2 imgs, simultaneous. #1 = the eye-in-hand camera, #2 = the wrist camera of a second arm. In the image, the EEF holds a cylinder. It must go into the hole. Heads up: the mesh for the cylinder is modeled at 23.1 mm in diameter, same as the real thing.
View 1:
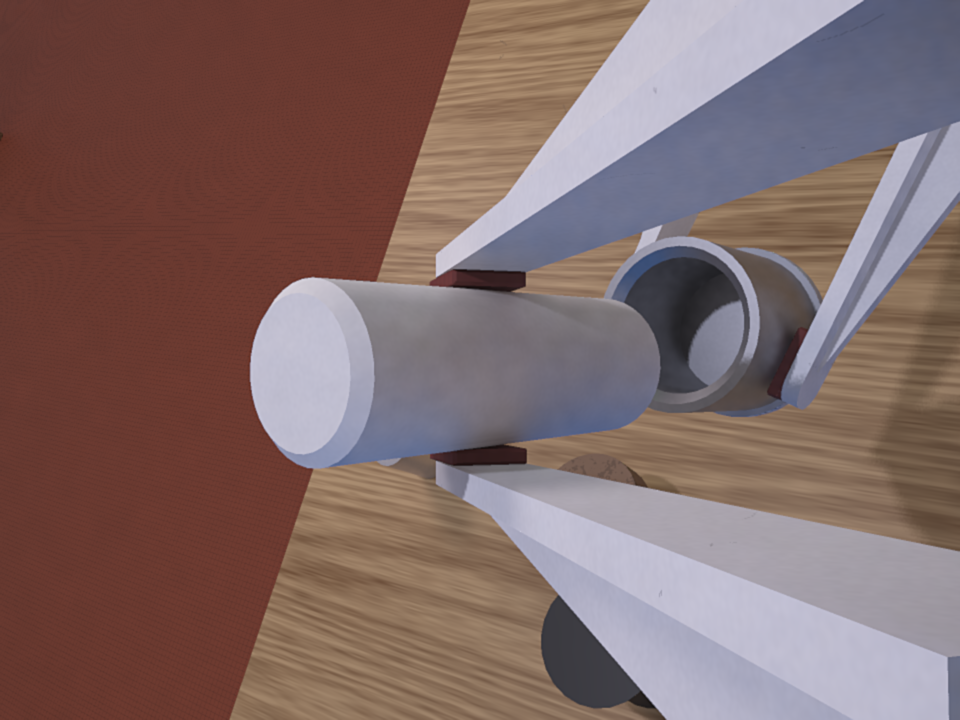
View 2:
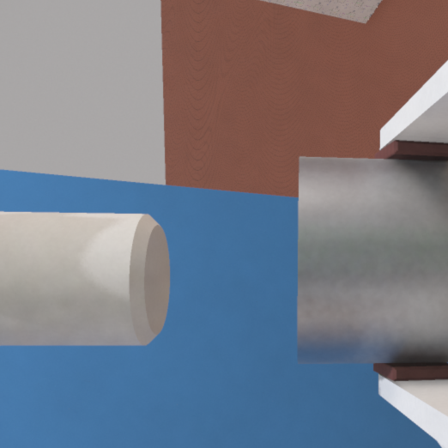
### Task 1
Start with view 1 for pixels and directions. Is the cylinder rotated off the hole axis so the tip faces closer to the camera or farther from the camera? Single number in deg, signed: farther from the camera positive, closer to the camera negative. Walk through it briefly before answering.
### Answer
Tip at [607, 364]
50 mm back along its center line: [403, 370]
If it were straight, that would be at [408, 356]
The difference has a component of 4.2 px farther from the camera
At about 5.33 px/mm, that's 4.2 / 5.33 = 0.8 mm
Its back end leans asin(0.8 / 50) = 1° that way, so its tip points closer to the camera
Answer: -1
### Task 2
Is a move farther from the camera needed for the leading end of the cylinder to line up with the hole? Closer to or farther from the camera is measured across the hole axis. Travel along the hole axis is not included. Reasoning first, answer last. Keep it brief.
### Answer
View 1: tip at [607, 364], hole at [673, 324]
View 2: tip at [158, 279], hole at [298, 260]
Let g be the gap along the axis, d the offset away from view 1's camera, and s the offset downward in view 1
s ≈ 8.3 mm
In view 1 it looks 10.4 mm out along the axis: 0.47 g + 0.88 d - 0.04 s = 10.4
In view 2 it looks 24.4 mm out along the axis: 1.0 g - 0.01 s = 24.4
Solving: g = 24.5 mm, d = -0.9 mm
Answer: Yes
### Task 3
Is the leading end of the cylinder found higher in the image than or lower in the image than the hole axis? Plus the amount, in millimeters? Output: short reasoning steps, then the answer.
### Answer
Tip at [607, 364], hole at [673, 324]
Gap along the axis ≈ 24.4 mm
Pushed straight in, it lands at [673, 367]
Its miss has a component of 42.2 px down in the image
Scale that way ≈ 5.06 px/mm
Offset = 42.2 / 5.06 = 8.3 mm
Answer: Lower, 8.3 mm
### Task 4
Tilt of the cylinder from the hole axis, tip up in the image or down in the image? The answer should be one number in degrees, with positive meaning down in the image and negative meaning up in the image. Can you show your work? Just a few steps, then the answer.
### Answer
Tip at [607, 364]
50 mm back along its center line: [403, 370]
If it were straight, that would be at [408, 356]
The difference has a component of 14.5 px down in the image
At about 7.47 px/mm, that's 14.5 / 7.47 = 1.9 mm
Its back end leans asin(1.9 / 50) = 2° that way, so its tip points up in the image
Answer: -2
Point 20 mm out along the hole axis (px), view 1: [621, 318]
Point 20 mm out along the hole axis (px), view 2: [177, 259]
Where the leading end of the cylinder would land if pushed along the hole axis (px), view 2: [298, 280]
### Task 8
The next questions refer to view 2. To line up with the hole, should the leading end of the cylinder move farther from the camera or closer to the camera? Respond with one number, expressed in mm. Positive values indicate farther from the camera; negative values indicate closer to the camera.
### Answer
-7.6
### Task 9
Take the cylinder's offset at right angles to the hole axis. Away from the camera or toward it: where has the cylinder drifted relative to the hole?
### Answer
Away from it
